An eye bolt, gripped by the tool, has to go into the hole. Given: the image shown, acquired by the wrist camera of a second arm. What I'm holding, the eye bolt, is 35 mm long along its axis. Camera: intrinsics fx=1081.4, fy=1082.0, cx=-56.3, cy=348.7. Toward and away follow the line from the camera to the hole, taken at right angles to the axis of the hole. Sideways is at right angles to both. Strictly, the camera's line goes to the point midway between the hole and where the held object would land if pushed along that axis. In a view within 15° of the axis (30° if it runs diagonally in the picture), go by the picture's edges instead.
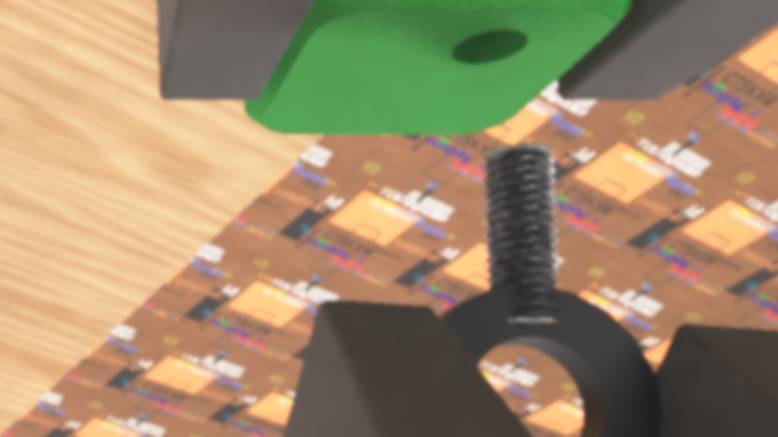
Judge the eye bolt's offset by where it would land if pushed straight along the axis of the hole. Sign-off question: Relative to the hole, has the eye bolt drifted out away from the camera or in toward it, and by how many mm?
Out away from the camera, 5.8 mm
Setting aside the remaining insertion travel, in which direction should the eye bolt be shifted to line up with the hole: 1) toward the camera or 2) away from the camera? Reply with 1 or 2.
1
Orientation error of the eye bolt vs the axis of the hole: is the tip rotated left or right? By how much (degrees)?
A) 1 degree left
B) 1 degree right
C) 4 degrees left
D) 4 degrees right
D
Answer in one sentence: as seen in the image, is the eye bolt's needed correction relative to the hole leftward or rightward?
Its needed correction is leftward.
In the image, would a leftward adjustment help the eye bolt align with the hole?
Yes
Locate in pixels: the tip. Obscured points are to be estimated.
(517, 153)
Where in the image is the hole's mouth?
(489, 47)
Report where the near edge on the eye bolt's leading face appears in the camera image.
(516, 143)
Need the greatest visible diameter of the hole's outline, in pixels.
78
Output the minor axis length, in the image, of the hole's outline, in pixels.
30
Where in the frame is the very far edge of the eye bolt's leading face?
(518, 164)
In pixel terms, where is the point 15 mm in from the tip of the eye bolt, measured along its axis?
(523, 310)
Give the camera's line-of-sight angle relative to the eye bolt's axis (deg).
70
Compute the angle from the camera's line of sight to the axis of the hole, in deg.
64
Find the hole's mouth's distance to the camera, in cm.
11.4 cm
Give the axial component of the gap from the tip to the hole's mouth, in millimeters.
8.5
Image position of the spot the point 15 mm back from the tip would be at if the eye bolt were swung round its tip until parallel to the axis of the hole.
(535, 308)
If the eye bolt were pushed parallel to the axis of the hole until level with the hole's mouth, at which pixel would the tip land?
(508, 71)
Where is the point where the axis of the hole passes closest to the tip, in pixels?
(498, 133)
